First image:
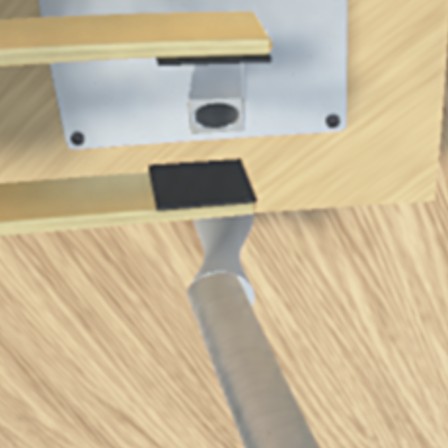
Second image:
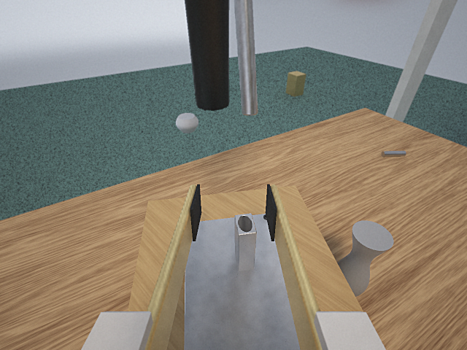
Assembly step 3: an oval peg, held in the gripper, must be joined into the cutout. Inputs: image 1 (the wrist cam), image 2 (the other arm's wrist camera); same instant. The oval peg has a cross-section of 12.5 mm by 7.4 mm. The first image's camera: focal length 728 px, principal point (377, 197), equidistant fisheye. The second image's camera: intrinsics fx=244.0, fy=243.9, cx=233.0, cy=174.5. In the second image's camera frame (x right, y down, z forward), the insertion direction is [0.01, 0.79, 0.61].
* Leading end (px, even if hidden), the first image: (212, 285)
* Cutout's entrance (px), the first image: (216, 116)
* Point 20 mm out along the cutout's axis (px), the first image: (213, 149)
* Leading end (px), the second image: (249, 113)
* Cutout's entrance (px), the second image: (245, 223)
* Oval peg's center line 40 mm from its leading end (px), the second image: (244, 16)
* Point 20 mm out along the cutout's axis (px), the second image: (245, 201)
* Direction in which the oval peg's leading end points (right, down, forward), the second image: [0.09, 0.92, 0.38]
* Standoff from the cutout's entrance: 7.65 cm
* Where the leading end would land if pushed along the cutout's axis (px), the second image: (246, 221)
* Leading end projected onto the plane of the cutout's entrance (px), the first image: (221, 118)
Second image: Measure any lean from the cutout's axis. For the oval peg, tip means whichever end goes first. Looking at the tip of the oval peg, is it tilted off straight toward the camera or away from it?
Toward
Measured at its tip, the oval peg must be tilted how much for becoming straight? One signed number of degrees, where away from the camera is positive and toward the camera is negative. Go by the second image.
+15°
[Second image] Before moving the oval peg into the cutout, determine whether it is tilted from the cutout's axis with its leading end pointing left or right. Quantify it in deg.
Right, 5°
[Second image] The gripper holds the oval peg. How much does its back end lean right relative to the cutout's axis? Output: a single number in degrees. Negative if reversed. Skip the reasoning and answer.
-5
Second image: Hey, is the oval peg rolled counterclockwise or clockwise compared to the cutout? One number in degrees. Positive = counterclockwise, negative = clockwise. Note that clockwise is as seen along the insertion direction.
0
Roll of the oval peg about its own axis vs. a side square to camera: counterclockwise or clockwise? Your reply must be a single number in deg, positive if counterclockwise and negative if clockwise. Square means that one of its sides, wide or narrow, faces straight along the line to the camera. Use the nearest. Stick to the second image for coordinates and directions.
11
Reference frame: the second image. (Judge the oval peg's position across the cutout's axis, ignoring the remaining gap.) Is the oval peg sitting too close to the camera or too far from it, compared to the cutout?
Too far
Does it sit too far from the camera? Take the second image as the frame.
Yes.
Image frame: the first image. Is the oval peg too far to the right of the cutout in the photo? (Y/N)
Y
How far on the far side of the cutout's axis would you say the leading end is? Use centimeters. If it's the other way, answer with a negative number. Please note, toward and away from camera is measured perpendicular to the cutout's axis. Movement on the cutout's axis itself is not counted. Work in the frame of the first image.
0.08
